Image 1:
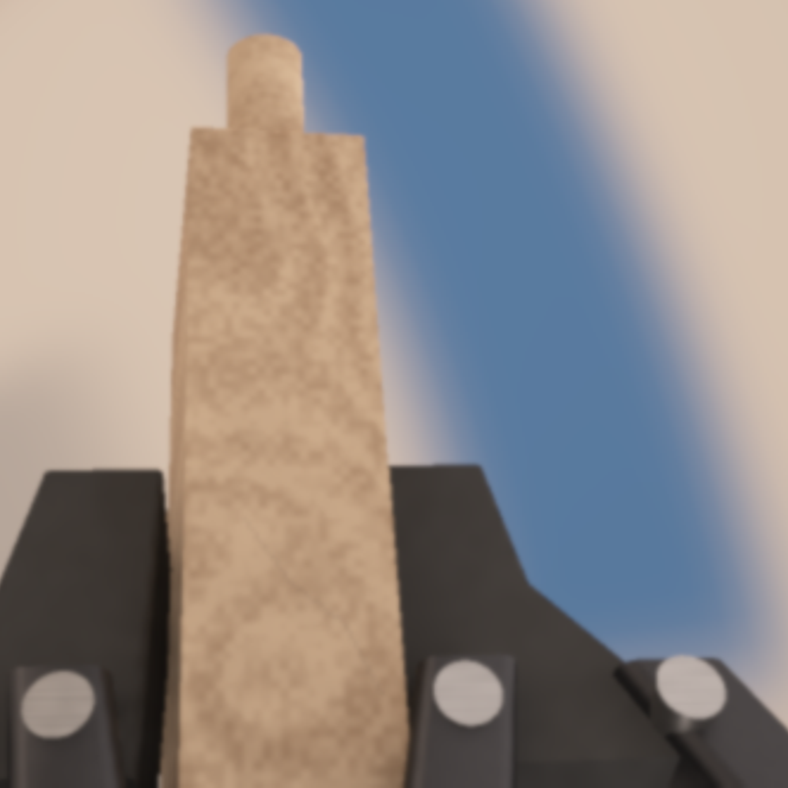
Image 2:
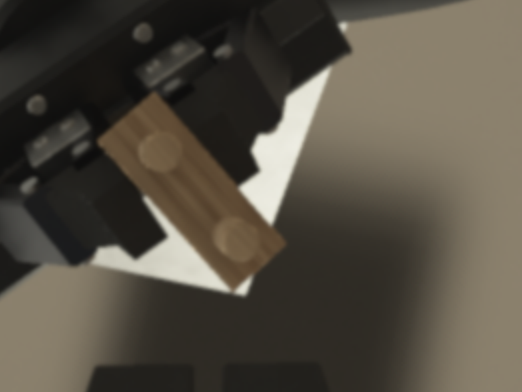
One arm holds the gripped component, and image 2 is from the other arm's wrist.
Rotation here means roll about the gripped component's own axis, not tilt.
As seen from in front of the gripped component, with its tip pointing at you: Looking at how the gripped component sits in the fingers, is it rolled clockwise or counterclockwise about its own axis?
counterclockwise
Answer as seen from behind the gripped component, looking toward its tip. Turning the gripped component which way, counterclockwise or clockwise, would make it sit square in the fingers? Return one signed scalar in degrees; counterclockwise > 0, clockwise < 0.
+6
